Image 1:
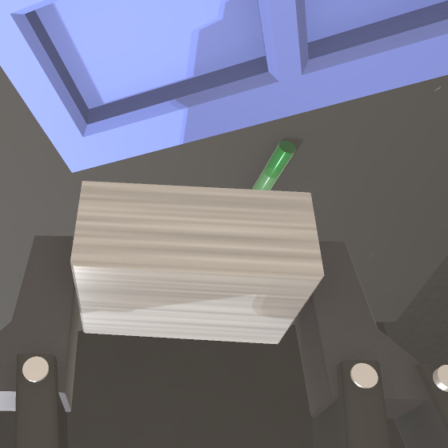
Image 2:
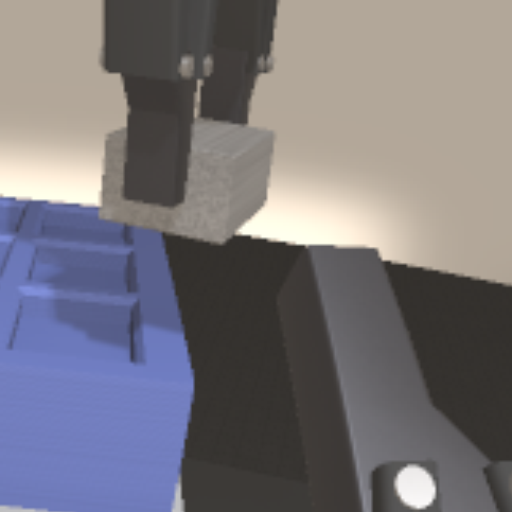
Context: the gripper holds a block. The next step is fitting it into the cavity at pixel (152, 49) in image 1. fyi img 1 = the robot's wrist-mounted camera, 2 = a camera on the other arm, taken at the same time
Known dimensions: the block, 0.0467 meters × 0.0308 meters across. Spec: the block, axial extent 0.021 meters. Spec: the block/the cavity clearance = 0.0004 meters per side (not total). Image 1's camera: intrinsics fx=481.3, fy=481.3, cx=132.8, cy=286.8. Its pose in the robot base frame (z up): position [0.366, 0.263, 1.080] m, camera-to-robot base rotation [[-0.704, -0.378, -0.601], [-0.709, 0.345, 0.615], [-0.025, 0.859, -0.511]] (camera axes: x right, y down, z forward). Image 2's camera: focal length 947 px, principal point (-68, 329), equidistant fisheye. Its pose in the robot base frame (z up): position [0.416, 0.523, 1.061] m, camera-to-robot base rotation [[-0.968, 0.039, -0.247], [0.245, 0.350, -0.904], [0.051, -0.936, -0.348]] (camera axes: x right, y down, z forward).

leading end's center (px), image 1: (187, 229)
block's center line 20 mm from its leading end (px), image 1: (187, 305)
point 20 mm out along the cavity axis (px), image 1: (151, 109)
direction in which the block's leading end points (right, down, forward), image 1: [0.06, -0.86, 0.50]
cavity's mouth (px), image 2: (75, 320)
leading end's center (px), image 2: (187, 212)
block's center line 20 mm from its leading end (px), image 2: (197, 135)
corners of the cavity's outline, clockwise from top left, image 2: (23, 288), (132, 299), (137, 360), (6, 346)
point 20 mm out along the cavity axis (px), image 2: (82, 247)
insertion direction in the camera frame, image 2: [-0.05, 0.94, 0.35]
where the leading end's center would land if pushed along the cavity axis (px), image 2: (172, 331)
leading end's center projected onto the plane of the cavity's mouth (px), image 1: (183, 134)
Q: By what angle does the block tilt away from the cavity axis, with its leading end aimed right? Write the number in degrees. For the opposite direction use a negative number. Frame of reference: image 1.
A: 2
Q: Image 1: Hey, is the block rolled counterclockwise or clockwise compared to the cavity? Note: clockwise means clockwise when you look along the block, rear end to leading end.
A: clockwise
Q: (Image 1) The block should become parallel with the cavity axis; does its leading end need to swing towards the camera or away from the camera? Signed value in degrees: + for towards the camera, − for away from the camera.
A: 0
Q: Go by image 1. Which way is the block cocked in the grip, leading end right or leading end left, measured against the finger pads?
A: right
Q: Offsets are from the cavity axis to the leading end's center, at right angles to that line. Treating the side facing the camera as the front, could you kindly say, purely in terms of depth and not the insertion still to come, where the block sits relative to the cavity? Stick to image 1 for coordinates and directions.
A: Behind it
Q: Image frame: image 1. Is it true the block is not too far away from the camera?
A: No
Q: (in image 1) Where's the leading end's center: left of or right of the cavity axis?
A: right
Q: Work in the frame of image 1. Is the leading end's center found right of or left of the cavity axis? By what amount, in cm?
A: right, 0.73 cm
